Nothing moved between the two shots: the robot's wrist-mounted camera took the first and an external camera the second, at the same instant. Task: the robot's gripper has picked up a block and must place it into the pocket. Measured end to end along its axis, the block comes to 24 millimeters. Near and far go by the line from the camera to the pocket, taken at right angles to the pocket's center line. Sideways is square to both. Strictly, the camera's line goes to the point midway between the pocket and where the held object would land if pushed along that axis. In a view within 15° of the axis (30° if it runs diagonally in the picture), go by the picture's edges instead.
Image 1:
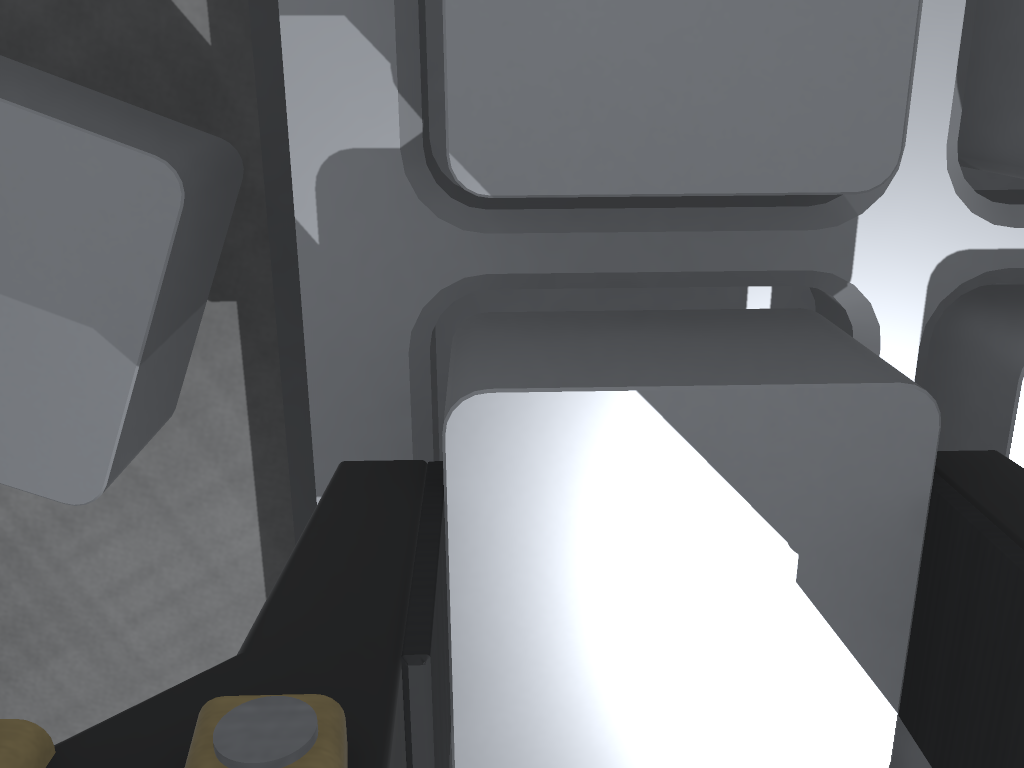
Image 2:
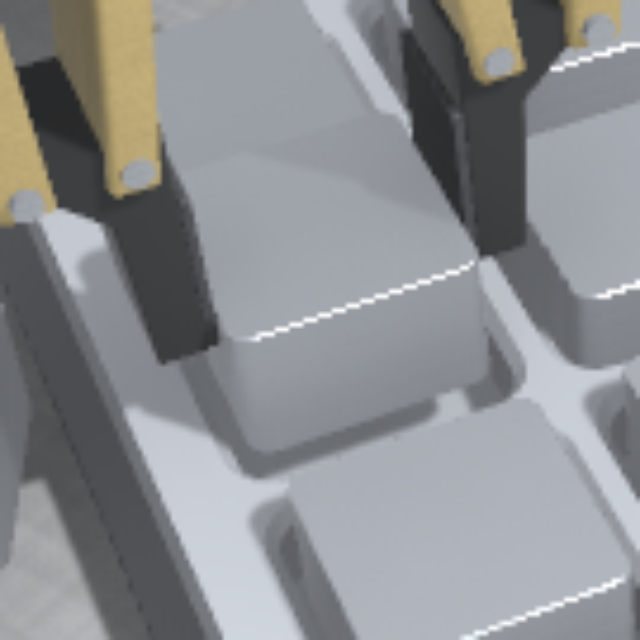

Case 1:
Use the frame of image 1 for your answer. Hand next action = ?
It's lined up and straight, so push it straight in.
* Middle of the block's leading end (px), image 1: (637, 486)
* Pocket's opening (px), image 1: (640, 494)
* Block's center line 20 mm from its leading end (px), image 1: (674, 585)
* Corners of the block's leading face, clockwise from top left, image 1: (450, 312), (835, 307), (800, 639), (459, 647)
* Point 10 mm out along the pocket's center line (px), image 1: (656, 538)
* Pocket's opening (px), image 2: (339, 339)
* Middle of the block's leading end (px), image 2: (334, 335)
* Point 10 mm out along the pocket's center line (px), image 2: (331, 292)
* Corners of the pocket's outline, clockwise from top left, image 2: (159, 293), (422, 208), (526, 386), (248, 482)
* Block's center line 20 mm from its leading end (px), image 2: (318, 239)
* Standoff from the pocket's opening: 0.000 m
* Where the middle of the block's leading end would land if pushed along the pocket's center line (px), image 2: (334, 336)
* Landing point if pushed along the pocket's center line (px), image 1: (636, 485)
